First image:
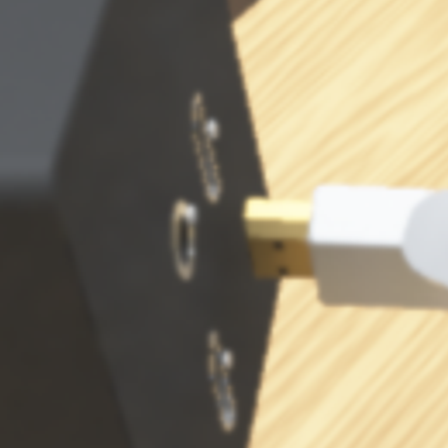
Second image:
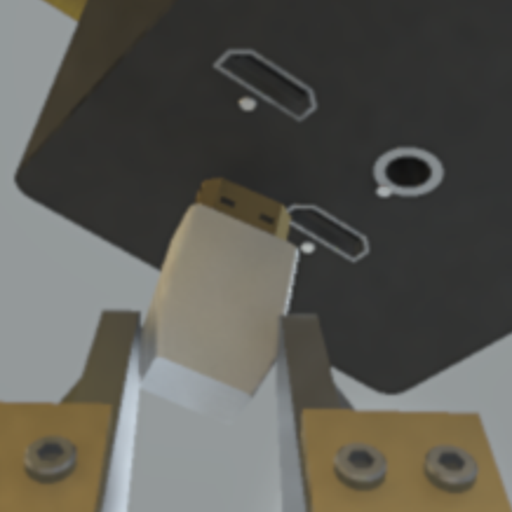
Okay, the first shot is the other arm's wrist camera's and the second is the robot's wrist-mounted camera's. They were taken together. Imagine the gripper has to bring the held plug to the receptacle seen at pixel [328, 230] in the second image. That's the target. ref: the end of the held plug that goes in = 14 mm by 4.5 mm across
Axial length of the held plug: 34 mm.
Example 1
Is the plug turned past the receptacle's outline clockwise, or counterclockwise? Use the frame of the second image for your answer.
counterclockwise

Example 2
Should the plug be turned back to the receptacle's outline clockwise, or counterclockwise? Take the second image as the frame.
clockwise

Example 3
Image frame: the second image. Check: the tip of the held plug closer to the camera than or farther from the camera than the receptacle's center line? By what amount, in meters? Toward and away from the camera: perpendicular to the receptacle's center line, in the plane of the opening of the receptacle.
0.0086 m closer

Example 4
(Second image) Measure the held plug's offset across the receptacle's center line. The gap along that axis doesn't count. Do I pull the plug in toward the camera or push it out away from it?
Push it out away from the camera, 8.6 mm.

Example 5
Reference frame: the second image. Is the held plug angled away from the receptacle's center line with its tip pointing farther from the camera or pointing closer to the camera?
farther

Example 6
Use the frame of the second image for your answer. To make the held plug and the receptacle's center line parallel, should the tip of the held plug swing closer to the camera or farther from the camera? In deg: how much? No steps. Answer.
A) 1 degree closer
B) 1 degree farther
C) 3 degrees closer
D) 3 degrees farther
C

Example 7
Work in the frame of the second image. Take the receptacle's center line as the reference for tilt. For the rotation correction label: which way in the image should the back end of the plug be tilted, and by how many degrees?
Right, 4°

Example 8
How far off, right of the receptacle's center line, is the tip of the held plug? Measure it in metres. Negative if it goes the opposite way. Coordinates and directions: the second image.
-0.0128

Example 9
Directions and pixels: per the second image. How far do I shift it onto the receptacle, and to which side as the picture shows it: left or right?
12.8 mm to the right
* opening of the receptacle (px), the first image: (205, 153)
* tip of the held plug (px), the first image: (251, 243)
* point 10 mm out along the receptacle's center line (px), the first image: (279, 151)
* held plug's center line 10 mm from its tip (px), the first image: (324, 246)
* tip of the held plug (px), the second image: (247, 199)
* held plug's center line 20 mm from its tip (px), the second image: (218, 304)
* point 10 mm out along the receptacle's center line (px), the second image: (325, 282)
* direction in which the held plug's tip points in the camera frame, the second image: [0.21, -0.58, 0.79]
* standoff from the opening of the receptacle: 0.0035 m
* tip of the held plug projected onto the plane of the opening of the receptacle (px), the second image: (249, 182)
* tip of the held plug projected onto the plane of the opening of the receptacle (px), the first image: (226, 244)

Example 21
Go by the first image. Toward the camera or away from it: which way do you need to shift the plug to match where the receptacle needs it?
Toward

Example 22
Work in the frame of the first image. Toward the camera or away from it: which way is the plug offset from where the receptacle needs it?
Away
